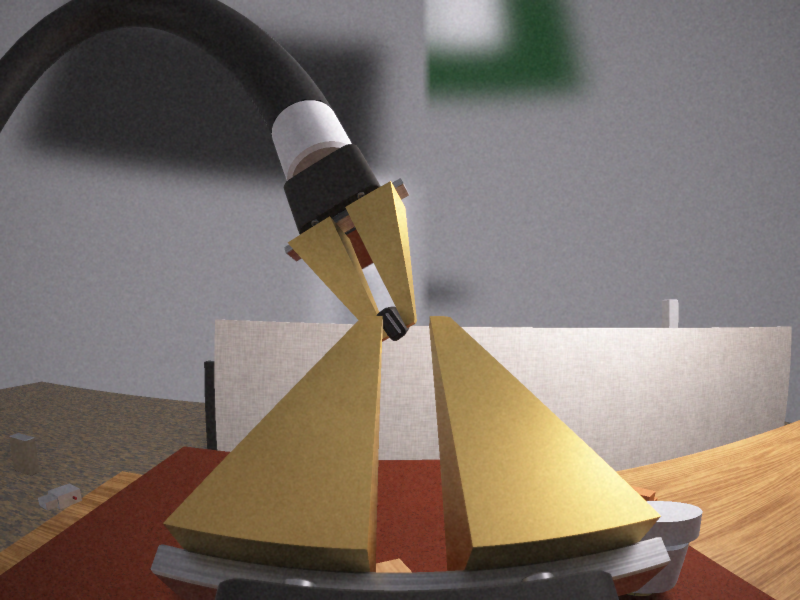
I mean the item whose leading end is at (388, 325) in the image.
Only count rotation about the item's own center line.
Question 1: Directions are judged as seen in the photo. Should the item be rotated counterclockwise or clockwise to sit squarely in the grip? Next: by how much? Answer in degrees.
7° clockwise
